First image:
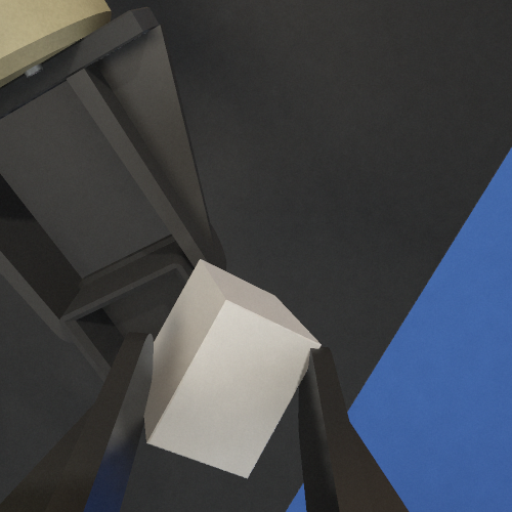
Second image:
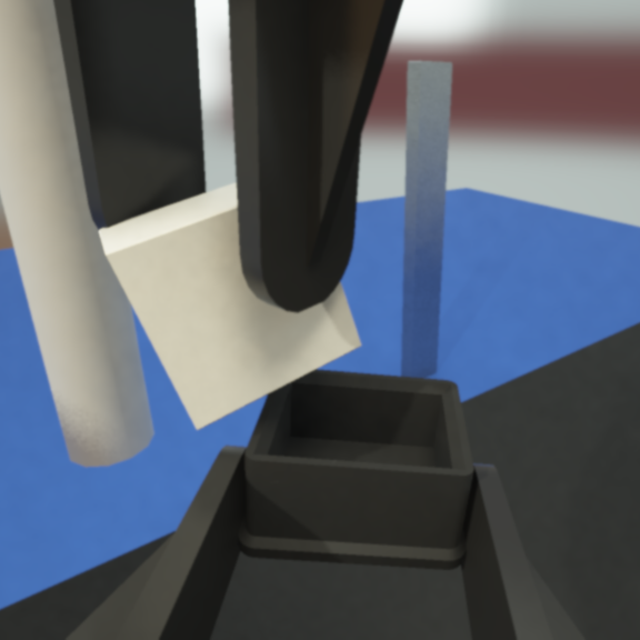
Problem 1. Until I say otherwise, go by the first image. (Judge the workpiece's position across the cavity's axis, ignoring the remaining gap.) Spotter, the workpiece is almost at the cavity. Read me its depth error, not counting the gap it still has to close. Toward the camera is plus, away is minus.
+13.3 mm
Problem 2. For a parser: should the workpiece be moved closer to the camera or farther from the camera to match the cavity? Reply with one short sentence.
It should be moved farther from the camera.
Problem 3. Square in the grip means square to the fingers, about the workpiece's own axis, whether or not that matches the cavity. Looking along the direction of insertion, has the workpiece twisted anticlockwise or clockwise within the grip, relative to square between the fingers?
clockwise
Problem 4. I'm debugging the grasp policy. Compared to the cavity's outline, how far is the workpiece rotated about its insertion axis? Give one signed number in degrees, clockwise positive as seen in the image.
-31°
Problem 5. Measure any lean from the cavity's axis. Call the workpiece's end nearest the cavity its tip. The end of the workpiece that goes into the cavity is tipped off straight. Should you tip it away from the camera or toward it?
toward
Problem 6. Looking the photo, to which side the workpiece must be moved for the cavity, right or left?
Left
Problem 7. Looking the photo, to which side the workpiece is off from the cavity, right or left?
Right
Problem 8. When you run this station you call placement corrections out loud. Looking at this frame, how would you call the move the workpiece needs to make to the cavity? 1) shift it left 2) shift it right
1
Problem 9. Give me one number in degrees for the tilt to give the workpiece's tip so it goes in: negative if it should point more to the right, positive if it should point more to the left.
-13°
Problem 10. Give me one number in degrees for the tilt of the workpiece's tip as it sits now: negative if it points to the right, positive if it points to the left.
+13°
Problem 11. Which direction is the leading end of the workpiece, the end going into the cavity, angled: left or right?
left
